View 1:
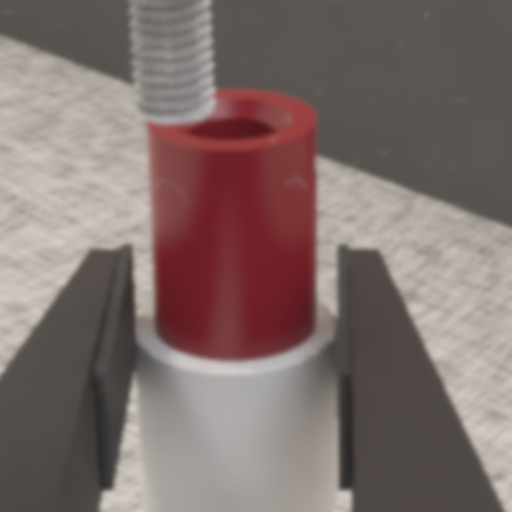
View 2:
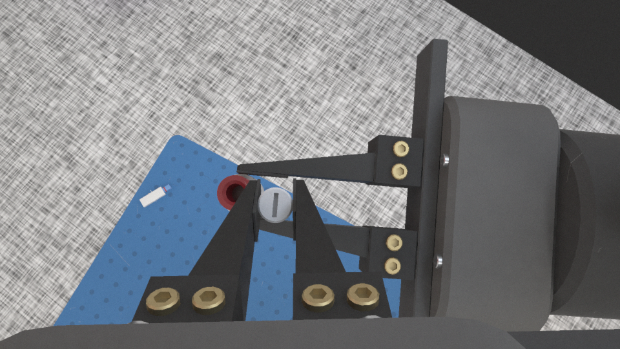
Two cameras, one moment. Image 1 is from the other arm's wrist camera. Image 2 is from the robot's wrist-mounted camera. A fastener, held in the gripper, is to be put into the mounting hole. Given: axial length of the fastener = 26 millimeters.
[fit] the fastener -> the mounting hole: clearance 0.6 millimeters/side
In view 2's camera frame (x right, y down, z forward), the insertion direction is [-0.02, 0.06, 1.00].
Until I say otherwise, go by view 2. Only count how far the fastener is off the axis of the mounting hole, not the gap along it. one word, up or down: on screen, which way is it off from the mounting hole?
down
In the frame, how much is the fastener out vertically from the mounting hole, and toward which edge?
4 mm, toward the bottom edge
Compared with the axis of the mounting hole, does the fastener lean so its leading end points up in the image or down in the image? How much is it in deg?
1° up
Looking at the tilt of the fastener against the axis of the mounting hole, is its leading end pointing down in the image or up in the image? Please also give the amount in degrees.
1° up
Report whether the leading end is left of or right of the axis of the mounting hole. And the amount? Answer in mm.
15 mm right
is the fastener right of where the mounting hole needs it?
yes
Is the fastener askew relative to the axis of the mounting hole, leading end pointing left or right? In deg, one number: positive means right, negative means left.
0
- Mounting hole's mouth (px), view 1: [231, 118]
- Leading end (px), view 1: [174, 111]
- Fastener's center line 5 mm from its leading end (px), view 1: [171, 33]
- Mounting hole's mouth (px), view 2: [234, 192]
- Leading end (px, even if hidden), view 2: [279, 204]
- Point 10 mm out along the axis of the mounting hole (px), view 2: [230, 192]
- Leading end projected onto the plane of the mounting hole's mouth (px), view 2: [280, 204]
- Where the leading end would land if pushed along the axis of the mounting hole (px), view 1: [178, 205]
